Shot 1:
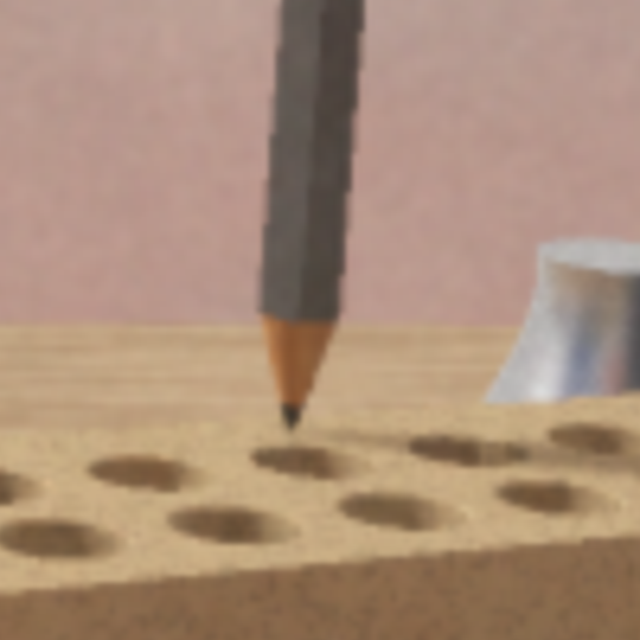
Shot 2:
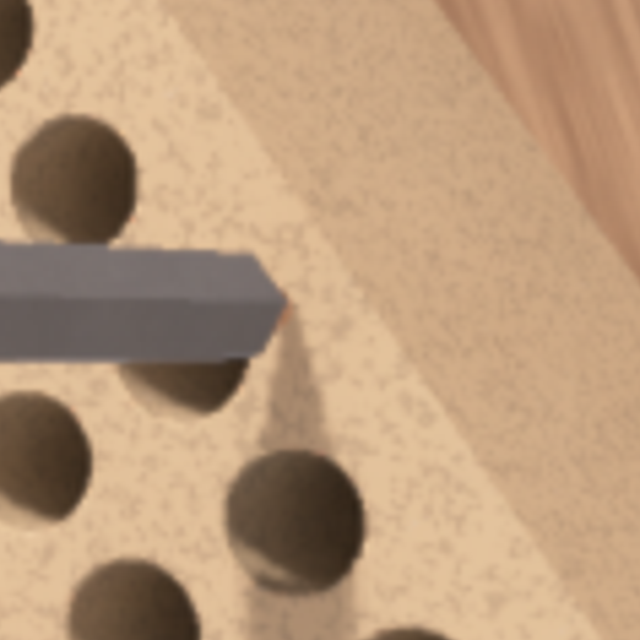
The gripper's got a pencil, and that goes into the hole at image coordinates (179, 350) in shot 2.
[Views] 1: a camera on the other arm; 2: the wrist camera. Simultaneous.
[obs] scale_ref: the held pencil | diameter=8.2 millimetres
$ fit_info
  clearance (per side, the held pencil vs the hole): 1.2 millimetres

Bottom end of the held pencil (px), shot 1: x=290, y=430
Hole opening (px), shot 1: x=314, y=460
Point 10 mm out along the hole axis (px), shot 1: x=323, y=345
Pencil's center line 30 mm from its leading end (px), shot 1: x=316, y=90
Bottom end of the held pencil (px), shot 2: x=290, y=308
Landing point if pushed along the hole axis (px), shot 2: x=291, y=308
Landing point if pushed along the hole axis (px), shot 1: x=290, y=432
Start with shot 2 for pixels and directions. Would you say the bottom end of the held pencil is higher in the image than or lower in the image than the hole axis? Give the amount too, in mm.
Higher, 3 mm
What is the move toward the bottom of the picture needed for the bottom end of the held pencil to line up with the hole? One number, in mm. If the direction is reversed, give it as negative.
3
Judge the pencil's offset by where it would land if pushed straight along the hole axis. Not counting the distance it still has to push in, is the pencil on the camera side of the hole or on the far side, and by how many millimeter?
On the camera side, 8 mm.
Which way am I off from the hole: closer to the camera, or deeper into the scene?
Closer to the camera.
